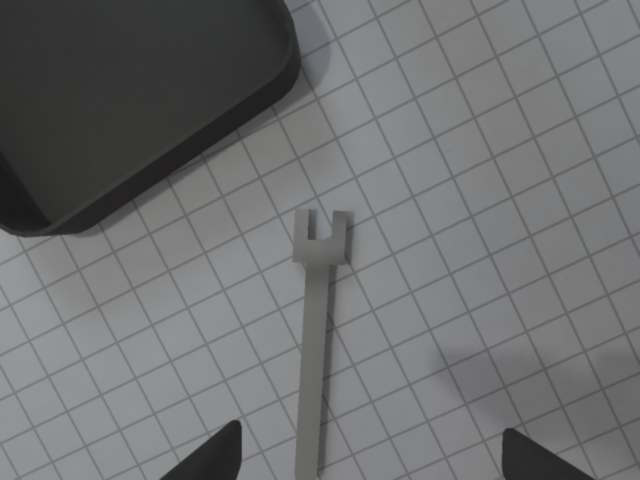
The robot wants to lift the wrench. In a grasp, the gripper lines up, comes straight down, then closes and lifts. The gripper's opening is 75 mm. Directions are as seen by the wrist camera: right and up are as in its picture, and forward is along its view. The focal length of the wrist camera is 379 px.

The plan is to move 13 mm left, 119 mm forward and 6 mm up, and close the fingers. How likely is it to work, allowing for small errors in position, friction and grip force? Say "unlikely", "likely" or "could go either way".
unlikely

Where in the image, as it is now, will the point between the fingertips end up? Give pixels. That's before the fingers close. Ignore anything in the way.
(322, 329)

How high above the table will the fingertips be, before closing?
15 mm

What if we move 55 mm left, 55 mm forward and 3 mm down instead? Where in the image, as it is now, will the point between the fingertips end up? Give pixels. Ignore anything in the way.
(226, 384)

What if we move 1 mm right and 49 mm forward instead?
(356, 382)

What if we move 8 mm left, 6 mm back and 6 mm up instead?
(342, 435)

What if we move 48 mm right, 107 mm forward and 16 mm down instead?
(428, 371)
